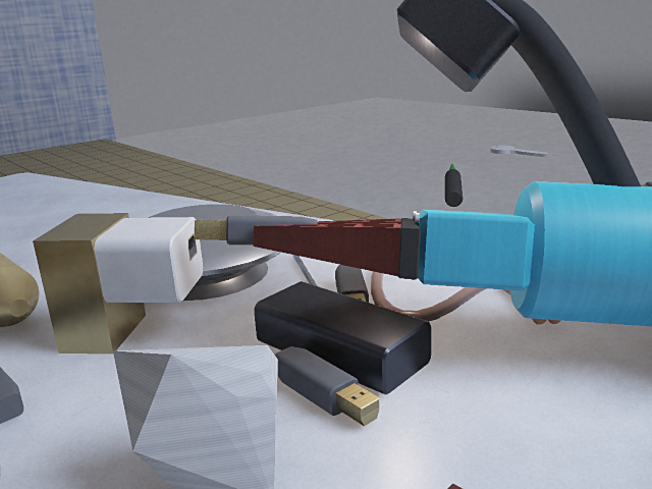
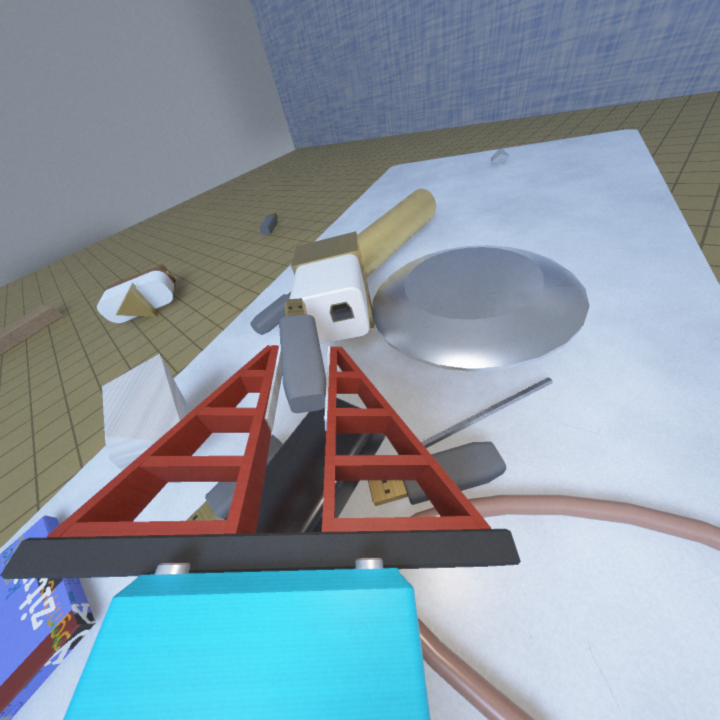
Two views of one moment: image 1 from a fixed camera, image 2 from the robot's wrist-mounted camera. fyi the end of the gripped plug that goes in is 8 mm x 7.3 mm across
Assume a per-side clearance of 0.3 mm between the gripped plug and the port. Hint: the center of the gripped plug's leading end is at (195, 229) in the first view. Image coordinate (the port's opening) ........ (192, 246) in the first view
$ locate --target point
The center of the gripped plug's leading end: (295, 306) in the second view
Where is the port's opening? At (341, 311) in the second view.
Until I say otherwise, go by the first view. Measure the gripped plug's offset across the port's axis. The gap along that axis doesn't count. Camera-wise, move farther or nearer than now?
Farther
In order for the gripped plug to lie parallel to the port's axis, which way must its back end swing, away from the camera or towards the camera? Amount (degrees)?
Towards, 11°
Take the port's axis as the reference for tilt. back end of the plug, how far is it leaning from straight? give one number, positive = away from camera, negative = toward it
+11°
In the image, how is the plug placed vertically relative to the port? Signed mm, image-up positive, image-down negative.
+7 mm
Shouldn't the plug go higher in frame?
No
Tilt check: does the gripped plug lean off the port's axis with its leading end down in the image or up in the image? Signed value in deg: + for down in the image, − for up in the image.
-1
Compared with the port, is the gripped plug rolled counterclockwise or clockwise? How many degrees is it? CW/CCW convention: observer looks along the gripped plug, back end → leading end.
Clockwise, 16°
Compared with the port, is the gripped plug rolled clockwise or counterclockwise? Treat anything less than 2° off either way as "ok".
Clockwise
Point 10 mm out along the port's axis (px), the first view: (216, 246)
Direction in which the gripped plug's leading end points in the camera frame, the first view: [-1.00, -0.01, -0.09]
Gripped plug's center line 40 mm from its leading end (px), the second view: (305, 388)
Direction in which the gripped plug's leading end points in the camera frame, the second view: [-0.21, -0.76, 0.62]
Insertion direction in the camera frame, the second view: [-0.03, -0.74, 0.67]
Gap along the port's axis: 8 mm
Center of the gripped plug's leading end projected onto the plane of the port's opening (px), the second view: (297, 294)
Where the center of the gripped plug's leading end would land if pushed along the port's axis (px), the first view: (175, 229)
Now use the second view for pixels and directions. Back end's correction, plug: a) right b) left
b
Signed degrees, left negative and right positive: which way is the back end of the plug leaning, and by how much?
+11°
